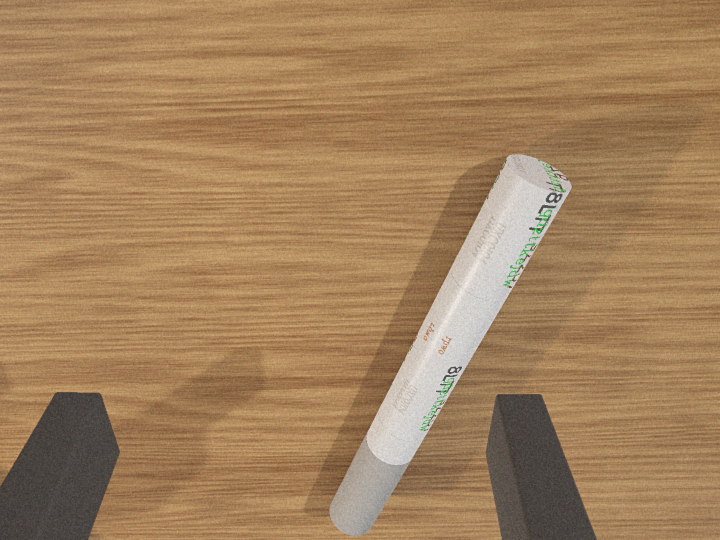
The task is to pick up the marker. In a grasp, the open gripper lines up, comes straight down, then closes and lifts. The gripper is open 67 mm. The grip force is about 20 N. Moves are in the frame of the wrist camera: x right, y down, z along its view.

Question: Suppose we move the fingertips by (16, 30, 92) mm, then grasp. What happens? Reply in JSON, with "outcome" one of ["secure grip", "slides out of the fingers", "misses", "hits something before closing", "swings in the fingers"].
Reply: {"outcome": "secure grip"}
